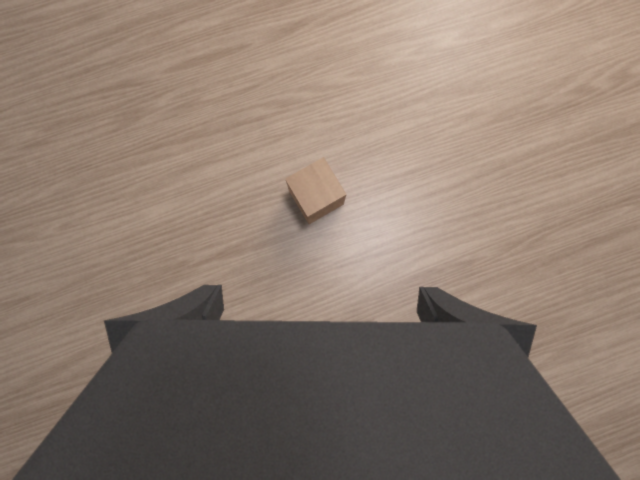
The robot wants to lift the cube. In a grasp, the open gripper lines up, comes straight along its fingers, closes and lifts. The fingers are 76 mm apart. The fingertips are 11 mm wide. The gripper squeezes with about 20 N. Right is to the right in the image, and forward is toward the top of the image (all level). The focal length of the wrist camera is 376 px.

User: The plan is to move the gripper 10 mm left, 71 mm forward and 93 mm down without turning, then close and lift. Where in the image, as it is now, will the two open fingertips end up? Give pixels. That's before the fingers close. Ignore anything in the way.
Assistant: (248, 187) and (363, 188)

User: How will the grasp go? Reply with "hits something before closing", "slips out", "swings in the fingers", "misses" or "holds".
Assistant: holds
